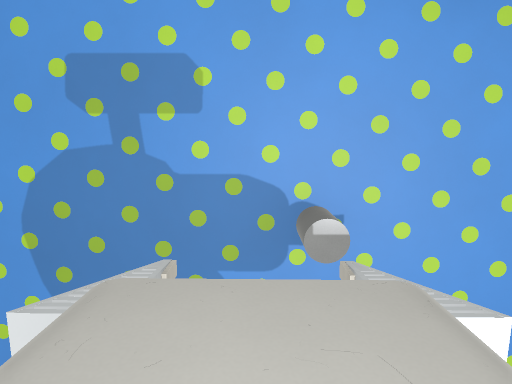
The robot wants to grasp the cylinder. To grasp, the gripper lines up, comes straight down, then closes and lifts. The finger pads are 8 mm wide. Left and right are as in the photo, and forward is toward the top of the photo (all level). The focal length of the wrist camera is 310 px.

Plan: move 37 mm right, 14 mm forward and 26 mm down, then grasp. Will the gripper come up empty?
No.

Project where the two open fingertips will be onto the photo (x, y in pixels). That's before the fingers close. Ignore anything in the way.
(250, 228) and (392, 229)

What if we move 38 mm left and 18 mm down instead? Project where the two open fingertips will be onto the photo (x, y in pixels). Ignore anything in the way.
(118, 254) and (263, 256)

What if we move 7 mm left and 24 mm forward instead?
(161, 221) and (327, 222)
